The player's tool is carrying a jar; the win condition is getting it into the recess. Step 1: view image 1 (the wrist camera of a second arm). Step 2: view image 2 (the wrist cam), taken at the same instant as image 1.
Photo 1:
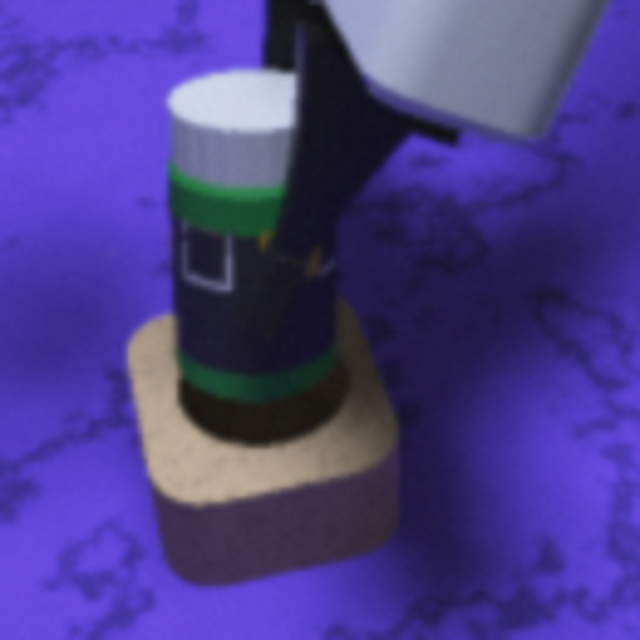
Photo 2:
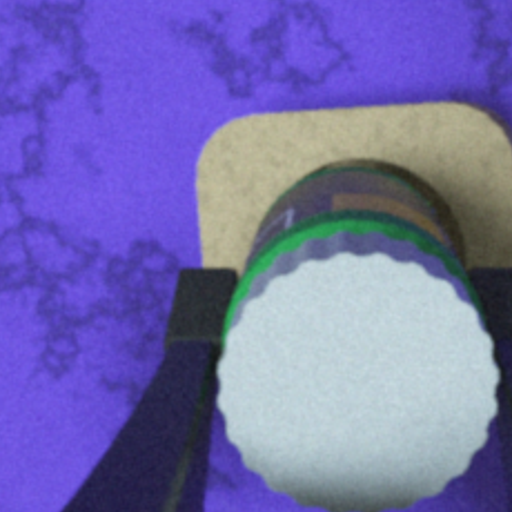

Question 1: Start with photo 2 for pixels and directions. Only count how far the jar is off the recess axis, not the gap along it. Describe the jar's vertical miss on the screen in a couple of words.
Too far up
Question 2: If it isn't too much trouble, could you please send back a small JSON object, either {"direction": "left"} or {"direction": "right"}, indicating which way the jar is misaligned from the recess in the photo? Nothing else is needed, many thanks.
{"direction": "left"}
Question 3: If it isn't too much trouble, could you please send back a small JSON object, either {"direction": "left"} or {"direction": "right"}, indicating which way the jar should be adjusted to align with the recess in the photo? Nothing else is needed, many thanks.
{"direction": "right"}
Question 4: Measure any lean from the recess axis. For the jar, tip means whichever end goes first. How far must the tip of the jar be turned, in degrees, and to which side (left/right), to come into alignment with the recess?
12 degrees, right
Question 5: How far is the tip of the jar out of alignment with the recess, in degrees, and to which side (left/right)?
12 degrees, left
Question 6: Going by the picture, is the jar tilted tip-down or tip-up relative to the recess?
tip-up
